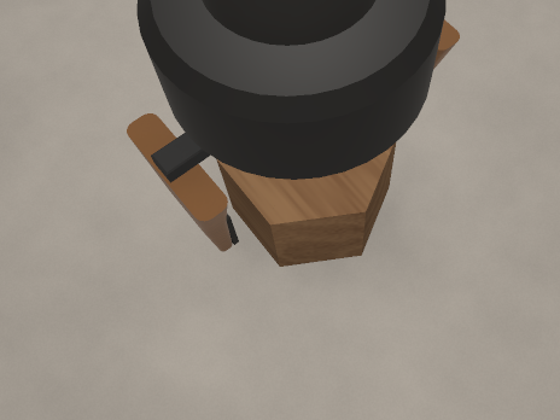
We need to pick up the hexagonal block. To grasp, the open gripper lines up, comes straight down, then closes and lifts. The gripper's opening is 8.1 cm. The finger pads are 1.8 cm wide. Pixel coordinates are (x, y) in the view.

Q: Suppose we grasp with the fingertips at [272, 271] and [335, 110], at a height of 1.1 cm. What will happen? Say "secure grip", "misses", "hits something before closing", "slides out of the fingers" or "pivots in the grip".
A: secure grip
